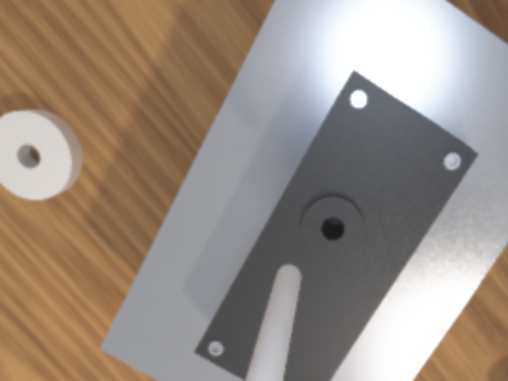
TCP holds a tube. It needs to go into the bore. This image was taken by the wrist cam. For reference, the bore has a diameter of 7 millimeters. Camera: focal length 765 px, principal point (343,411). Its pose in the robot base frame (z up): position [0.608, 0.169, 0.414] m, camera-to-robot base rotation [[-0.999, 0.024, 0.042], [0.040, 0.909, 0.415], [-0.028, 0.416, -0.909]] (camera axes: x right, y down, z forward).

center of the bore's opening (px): (332,229)
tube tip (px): (288,276)
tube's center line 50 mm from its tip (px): (273,341)
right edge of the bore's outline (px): (344,229)
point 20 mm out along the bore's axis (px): (329,243)
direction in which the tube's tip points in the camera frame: [0.00, -0.42, 0.91]

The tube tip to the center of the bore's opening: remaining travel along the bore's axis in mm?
Unclear when looking along the axis: about 28 to 52 mm. A side view would help.
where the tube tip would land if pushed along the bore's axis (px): (299,246)
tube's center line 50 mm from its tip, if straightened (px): (265,341)

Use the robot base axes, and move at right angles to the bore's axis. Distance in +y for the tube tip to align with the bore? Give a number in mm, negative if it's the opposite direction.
-5.0

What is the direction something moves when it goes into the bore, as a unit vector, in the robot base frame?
[0.00, 0.00, -1.00]

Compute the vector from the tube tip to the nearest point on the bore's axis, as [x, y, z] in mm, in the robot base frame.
[-10.2, -5.0, 0.0]

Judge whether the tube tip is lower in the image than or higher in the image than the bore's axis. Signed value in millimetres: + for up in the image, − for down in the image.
-5.4

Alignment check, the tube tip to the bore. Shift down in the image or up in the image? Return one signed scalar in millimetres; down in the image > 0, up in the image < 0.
-5.4

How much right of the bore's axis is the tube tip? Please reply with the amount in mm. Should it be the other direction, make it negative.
-10.0

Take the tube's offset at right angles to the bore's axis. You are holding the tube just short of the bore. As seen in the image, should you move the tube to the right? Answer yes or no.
Yes

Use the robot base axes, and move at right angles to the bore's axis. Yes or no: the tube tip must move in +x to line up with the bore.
no

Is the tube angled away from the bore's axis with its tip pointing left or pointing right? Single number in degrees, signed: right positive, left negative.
-2

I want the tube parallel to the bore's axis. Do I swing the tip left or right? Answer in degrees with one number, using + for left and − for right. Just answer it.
-2
